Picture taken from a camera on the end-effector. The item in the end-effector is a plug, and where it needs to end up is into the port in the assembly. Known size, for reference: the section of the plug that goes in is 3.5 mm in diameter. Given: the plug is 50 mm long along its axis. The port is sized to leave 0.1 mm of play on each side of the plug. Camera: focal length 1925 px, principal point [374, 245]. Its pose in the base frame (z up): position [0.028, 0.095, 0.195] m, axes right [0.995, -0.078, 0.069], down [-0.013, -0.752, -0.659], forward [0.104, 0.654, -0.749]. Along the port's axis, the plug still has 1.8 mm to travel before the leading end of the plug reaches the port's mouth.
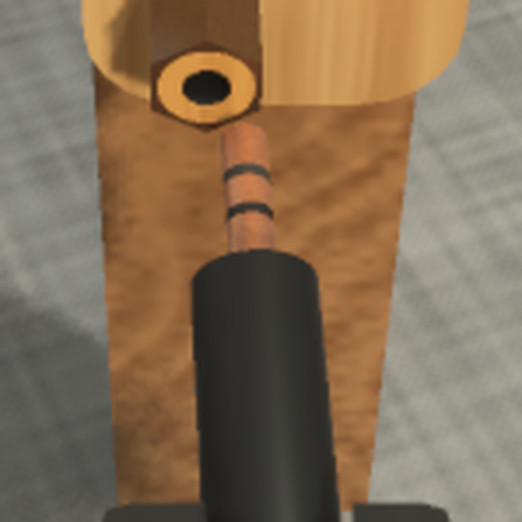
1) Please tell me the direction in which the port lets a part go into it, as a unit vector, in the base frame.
[0.00, 1.00, 0.00]

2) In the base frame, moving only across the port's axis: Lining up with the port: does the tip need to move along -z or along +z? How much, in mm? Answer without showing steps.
3 mm +z

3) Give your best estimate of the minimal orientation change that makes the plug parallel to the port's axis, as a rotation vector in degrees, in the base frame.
[-6, 0, -1]

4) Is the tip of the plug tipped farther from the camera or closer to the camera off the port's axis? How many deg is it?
6.2° closer

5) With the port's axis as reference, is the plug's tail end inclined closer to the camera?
no

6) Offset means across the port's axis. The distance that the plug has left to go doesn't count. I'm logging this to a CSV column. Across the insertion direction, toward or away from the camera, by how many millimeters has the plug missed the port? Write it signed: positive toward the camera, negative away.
-3

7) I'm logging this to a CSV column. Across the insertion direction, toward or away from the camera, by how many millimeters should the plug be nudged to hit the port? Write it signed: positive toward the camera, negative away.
3

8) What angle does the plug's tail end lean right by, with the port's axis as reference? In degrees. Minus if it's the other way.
+1.3
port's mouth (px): [206, 87]
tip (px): [243, 133]
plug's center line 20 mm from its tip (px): [259, 356]
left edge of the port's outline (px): [181, 88]
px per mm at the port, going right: 13.3
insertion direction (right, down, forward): [-0.08, -0.75, 0.65]
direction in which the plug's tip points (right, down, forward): [-0.10, -0.82, 0.57]
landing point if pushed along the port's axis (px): [242, 116]
